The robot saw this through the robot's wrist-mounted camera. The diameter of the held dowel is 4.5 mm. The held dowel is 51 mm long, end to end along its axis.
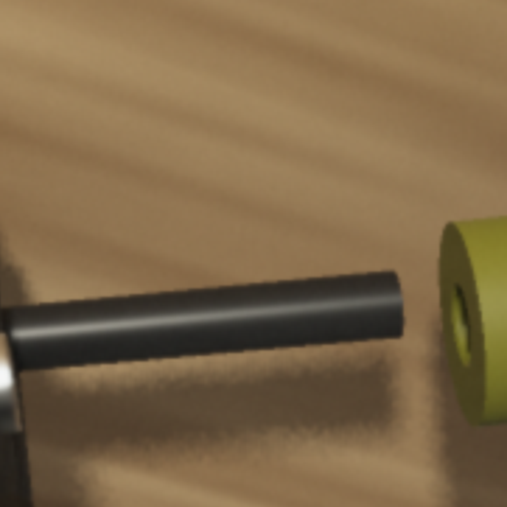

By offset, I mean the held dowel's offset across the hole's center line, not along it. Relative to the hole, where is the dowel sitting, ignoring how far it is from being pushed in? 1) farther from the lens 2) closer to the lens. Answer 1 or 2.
1

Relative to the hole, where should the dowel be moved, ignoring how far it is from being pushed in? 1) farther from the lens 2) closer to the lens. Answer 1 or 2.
2

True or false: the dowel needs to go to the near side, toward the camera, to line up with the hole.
True

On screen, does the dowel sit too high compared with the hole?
Yes

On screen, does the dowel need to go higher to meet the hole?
No

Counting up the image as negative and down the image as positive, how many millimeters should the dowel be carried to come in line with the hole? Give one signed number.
+2 mm
